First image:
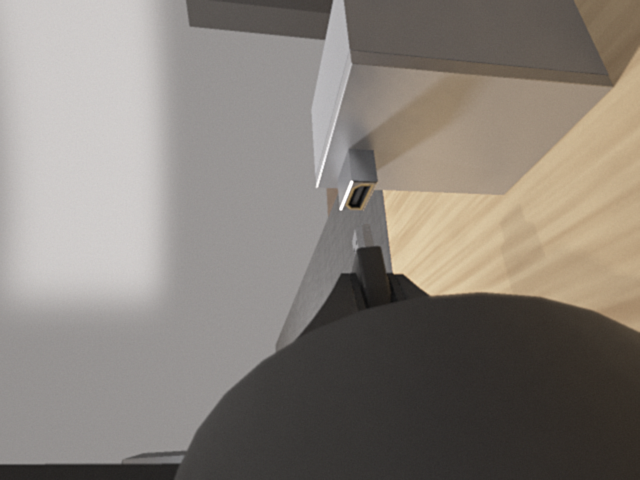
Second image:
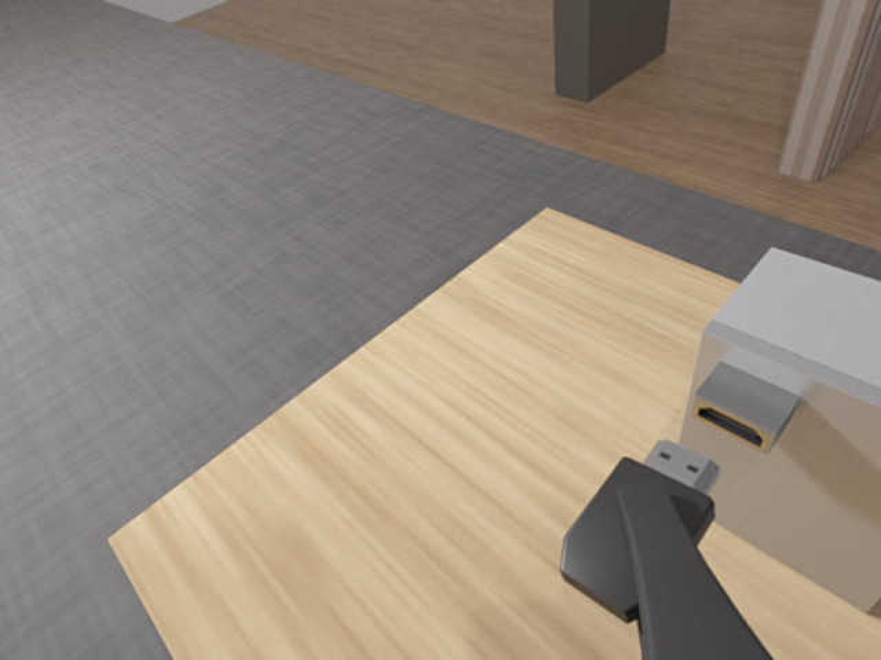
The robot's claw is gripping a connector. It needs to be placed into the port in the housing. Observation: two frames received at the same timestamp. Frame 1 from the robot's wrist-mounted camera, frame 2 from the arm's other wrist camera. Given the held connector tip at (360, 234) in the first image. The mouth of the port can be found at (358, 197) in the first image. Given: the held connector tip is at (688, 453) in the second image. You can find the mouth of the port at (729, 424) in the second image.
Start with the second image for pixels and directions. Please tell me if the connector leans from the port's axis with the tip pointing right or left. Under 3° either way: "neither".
neither

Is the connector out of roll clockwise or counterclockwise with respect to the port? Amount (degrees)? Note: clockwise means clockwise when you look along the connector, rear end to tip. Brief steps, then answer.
Across its tip, its midline runs from (658, 440) to (720, 468)
Matched to the port, that would run from (658, 438) to (720, 470)
So it's rolled about 8° counterclockwise
Final answer: counterclockwise, 8°

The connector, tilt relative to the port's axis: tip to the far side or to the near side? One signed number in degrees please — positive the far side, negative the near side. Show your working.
If it were straight, the connector would be seen about 57° from end-on
It's seen about 61° from end-on
Its rear end leans 61 - 57 = 4° to the far side, so its tip points to the near side
Final answer: -4
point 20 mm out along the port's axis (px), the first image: (364, 252)
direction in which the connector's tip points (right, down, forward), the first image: [-0.12, -0.89, 0.44]
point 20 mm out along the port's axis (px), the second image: (684, 487)
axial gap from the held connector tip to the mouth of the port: 12.0 mm
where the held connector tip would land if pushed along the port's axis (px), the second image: (715, 418)
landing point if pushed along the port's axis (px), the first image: (356, 202)

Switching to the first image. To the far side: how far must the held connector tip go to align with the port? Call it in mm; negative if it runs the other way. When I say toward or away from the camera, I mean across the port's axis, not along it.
-3.3

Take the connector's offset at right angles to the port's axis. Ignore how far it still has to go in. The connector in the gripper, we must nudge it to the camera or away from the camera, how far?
To the camera, 3.3 mm.
